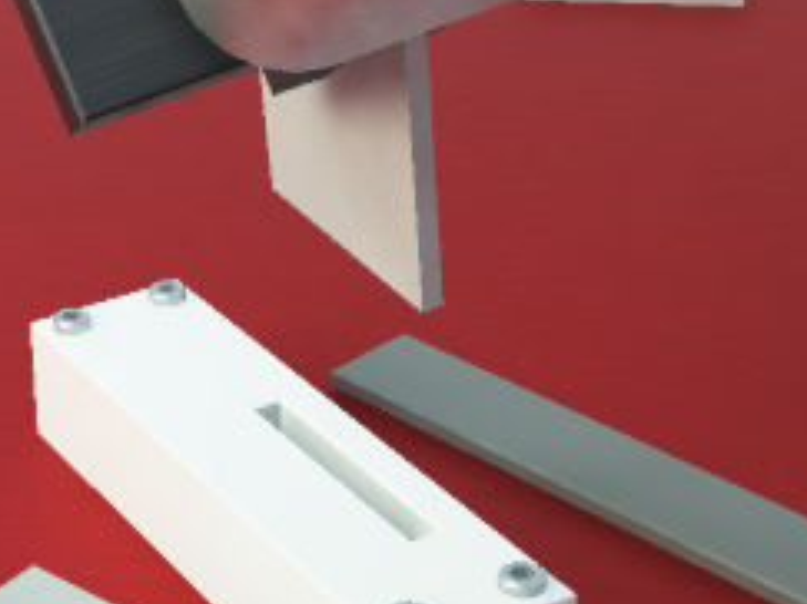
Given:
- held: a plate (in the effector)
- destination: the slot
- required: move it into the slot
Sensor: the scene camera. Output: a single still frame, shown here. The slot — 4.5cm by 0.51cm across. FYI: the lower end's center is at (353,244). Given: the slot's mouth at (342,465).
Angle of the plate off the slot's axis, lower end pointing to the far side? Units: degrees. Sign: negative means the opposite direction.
6
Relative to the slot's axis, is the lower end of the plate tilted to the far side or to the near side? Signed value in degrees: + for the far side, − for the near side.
6
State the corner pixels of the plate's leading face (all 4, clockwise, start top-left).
(272,189), (291,182), (443,306), (422,314)
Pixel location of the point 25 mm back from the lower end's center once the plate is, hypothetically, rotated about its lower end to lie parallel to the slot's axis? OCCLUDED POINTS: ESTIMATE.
(355,90)
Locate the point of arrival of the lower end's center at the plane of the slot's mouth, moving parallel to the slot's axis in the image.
(350,464)
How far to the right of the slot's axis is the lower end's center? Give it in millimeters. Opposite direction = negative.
1
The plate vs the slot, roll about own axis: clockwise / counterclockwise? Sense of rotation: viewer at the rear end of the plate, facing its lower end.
clockwise
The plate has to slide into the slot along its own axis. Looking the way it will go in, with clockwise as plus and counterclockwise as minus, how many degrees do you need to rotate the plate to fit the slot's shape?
-3°
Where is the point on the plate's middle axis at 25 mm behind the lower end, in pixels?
(341,99)
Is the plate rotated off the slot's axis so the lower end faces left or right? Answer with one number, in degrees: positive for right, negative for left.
5
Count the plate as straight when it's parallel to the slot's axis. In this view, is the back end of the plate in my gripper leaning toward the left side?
Yes
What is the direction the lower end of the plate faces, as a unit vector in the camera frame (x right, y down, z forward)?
[0.17, 0.81, 0.56]
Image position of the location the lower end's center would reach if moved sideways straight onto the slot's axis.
(344,245)
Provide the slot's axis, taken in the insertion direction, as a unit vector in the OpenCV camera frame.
[0.07, 0.87, 0.49]
